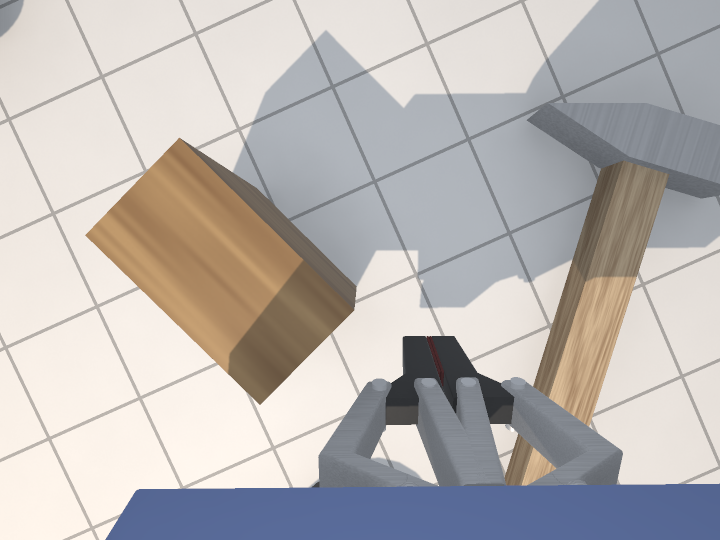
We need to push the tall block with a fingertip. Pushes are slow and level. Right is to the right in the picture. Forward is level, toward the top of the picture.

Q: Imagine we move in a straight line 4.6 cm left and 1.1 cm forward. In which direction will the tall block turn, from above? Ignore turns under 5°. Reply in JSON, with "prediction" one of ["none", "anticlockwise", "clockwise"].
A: {"prediction": "clockwise"}
